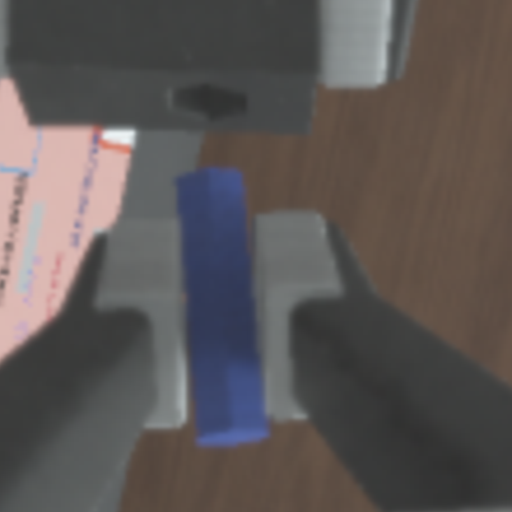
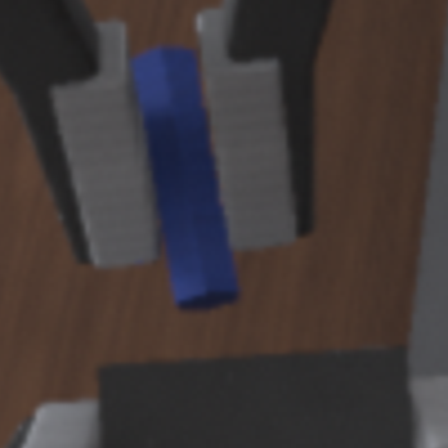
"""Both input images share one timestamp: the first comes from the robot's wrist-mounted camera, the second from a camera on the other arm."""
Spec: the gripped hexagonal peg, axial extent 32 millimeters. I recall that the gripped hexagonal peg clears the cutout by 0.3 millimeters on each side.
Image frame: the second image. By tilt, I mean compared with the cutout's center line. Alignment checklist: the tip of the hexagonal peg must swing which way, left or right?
left
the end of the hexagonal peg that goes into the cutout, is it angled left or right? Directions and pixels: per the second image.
right
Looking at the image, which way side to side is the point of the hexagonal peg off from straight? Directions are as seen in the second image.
Right
